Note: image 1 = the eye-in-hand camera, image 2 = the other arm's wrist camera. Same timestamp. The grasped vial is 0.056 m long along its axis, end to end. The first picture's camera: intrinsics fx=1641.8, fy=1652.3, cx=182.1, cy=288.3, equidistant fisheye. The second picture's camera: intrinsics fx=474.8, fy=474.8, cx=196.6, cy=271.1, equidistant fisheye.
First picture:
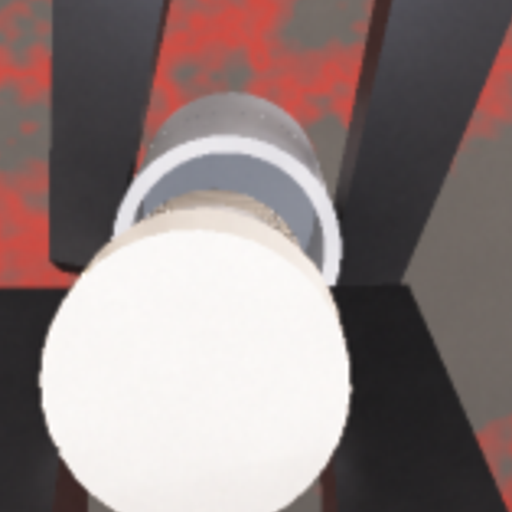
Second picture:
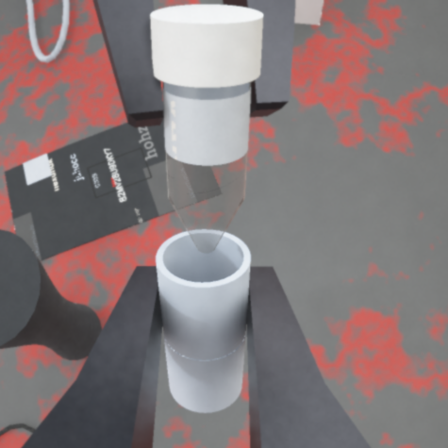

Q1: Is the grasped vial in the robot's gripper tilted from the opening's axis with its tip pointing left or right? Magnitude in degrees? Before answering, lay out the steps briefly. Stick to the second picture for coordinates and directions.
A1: Tip at (206, 247)
50 mm back along its center line: (206, 41)
If it were straight, that would be at (202, 39)
The difference has a component of 4.5 px right
At about 5.26 px/mm, that's 4.5 / 5.26 = 0.9 mm
Its tail end leans asin(0.9 / 50) = 1° that way, so its tip points left
=> Left, 1°
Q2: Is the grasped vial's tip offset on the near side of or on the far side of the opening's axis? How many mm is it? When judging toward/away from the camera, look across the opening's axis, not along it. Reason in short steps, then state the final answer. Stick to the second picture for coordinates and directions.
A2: Tip at (206, 247), opening at (203, 256)
Gap along the axis ≈ 2.1 mm
Pushed straight in, it lands at (206, 254)
Its miss has a component of 1.4 px to the far side
Scale that way ≈ 2.48 px/mm
Offset = 1.4 / 2.48 = 0.6 mm
=> Far side, 0.6 mm
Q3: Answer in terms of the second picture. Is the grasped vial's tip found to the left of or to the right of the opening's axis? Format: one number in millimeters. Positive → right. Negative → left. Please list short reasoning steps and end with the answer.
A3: Tip at (206, 247), opening at (203, 256)
Gap along the axis ≈ 2.1 mm
Pushed straight in, it lands at (206, 254)
Its miss has a component of 3.1 px right
Scale that way ≈ 4.07 px/mm
Offset = 3.1 / 4.07 = 0.8 mm
=> 0.8
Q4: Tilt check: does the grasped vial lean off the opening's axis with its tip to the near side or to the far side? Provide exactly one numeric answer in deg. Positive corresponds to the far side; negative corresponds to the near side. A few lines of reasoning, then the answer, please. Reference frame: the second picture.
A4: If it were straight, the grasped vial would be seen about 53° from end-on
It's seen about 52° from end-on
Its tail end leans 53 - 52 = 1° to the near side, so its tip points to the far side
=> 1
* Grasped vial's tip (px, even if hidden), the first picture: (217, 258)
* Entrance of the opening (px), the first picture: (226, 250)
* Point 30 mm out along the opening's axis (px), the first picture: (222, 315)
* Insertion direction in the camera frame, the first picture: [0.04, -0.20, 0.98]
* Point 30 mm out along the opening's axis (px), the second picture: (200, 143)
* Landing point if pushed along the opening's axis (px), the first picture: (218, 254)
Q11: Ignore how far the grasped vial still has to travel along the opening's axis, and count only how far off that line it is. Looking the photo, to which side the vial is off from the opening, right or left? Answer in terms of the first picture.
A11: Left
